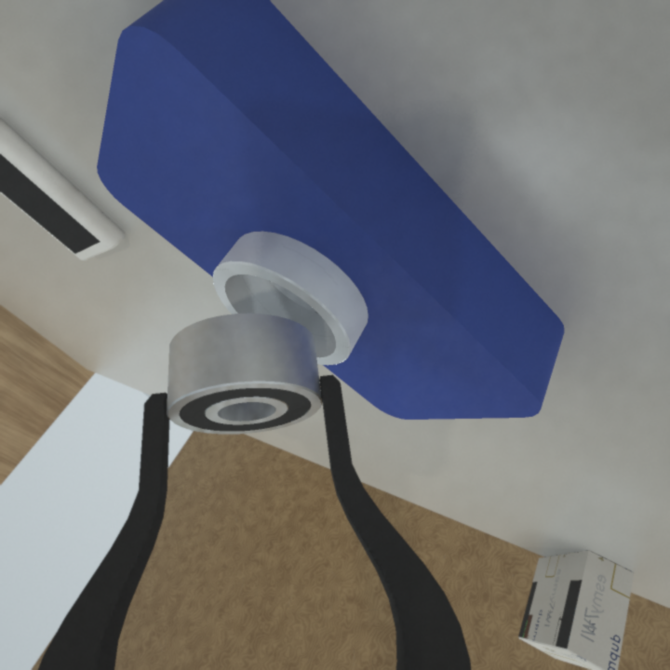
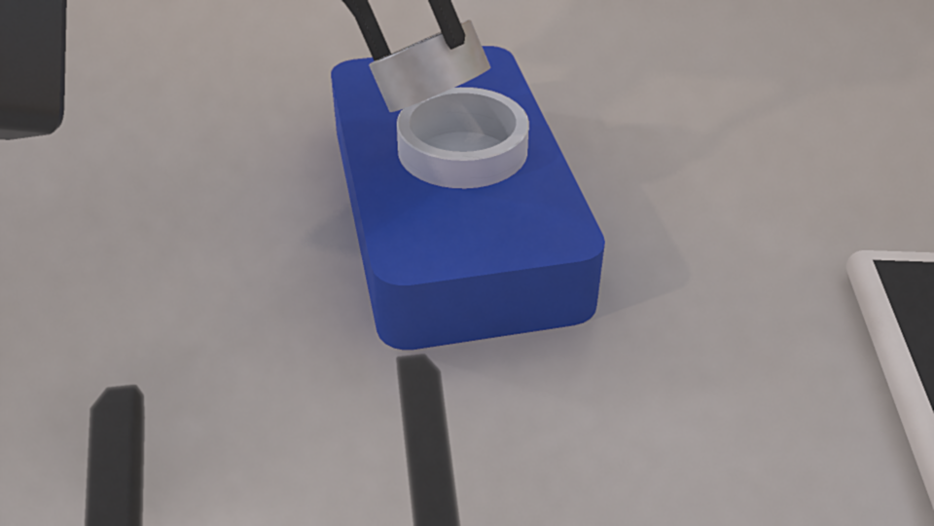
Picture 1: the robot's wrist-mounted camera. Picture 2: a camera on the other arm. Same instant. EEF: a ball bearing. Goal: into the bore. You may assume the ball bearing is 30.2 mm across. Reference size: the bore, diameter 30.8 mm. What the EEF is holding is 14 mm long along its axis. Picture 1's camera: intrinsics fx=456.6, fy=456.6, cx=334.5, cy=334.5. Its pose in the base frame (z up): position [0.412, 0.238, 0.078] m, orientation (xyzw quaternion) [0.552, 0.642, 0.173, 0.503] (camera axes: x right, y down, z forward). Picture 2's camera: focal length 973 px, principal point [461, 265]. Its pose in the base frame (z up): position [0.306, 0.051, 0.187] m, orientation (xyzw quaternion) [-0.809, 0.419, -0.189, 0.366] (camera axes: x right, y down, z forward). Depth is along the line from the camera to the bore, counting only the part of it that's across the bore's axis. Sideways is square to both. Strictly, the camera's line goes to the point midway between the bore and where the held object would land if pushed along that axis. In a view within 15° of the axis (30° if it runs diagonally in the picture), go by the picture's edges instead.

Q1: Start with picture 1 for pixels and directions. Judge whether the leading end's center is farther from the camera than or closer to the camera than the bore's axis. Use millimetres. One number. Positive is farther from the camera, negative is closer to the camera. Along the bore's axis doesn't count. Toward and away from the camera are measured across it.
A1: -8.2

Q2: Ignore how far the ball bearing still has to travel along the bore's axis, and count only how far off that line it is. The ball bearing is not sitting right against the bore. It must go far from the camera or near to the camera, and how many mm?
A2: Far from the camera, by 8.2 mm.

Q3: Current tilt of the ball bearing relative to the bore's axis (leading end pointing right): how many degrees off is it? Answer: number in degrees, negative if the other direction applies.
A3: -32

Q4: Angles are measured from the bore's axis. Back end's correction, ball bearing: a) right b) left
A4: b
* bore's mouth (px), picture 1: [279, 319]
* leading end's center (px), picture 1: [244, 349]
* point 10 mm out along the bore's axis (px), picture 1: [257, 351]
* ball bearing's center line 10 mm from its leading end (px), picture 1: [246, 394]
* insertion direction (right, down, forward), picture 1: [0.46, -0.78, 0.44]
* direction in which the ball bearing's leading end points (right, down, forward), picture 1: [-0.13, -0.88, 0.46]
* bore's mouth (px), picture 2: [462, 121]
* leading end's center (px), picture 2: [439, 89]
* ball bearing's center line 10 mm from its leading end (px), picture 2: [425, 55]
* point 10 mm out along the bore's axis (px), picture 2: [462, 91]
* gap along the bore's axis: 14.0 mm
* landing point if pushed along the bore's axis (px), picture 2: [440, 132]
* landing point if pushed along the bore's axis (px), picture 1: [278, 300]

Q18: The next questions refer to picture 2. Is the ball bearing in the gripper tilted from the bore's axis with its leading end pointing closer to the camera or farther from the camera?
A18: closer

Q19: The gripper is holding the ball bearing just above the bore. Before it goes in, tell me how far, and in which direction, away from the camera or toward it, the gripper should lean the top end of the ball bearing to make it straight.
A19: 27 degrees, toward the camera

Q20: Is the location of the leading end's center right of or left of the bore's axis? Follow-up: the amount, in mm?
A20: 6.4 mm left

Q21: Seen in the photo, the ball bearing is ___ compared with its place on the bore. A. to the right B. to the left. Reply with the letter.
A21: B

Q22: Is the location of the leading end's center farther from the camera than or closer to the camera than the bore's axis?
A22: closer

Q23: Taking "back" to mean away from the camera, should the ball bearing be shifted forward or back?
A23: back
